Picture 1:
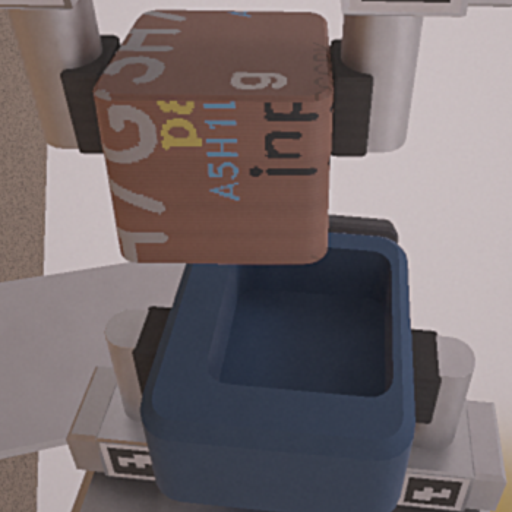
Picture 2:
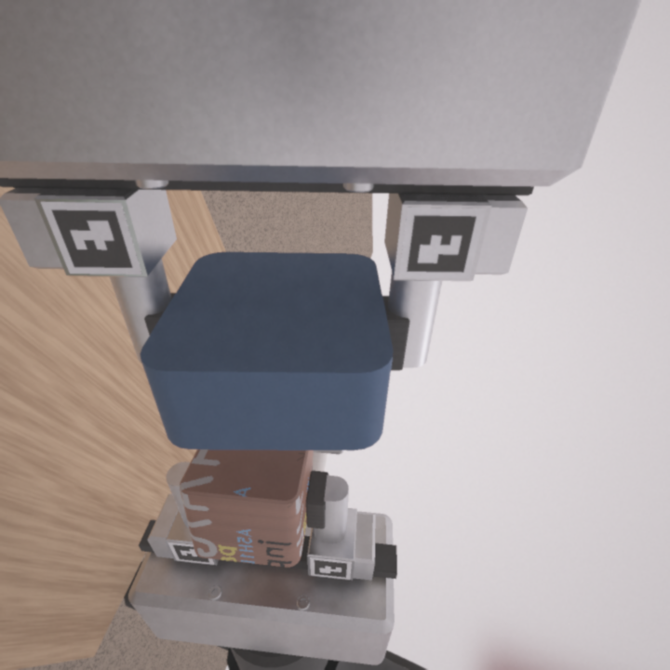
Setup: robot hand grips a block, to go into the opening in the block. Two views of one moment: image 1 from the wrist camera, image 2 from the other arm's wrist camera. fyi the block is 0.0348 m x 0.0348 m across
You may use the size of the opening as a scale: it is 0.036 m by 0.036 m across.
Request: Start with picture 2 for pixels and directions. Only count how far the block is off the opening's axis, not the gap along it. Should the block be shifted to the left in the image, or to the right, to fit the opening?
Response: It should be shifted to the right.
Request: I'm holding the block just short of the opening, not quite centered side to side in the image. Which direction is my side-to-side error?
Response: Leftward.
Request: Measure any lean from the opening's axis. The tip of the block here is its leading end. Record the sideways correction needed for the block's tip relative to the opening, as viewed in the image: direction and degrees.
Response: Left, 2.0°
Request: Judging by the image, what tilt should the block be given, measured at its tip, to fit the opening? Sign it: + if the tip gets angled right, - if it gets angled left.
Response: -2.0°
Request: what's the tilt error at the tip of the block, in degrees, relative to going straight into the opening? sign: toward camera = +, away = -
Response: -5.3°
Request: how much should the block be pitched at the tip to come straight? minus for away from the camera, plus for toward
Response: +5.3°
